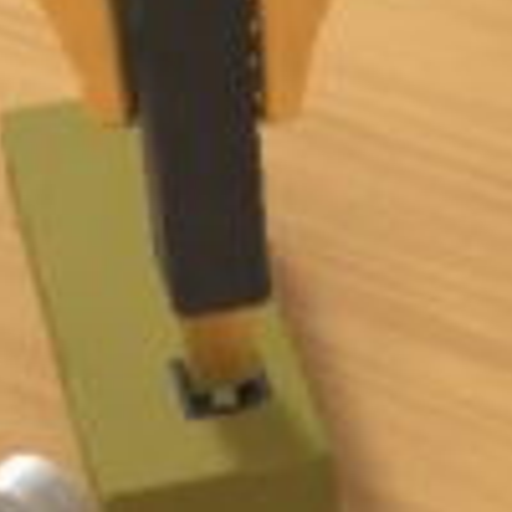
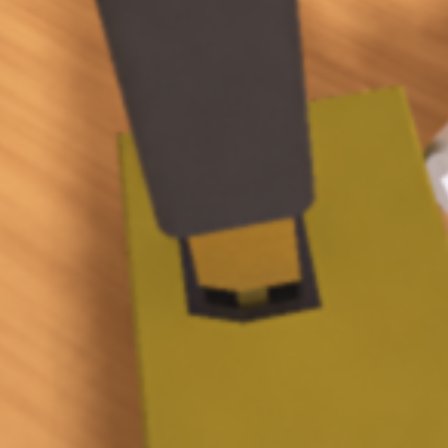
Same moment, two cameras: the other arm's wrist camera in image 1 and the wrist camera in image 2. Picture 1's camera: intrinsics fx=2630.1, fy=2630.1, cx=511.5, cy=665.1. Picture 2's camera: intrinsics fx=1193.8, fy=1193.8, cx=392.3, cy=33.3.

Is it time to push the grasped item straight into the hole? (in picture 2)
Yes. It's lined up and straight, so slide it straight in.
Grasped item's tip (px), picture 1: (220, 366)
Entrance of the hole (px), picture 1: (222, 382)
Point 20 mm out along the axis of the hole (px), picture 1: (208, 233)
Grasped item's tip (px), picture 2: (244, 245)
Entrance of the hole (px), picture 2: (246, 260)
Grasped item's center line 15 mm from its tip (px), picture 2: (222, 125)
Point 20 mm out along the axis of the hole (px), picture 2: (218, 98)
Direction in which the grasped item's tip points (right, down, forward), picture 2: [0.00, 0.66, 0.75]
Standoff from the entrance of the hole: 2 mm
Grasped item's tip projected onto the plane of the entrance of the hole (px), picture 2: (246, 260)
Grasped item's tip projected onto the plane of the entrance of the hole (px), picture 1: (222, 382)

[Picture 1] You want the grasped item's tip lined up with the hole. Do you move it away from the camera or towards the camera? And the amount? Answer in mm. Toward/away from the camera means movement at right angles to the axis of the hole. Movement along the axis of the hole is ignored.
0 mm
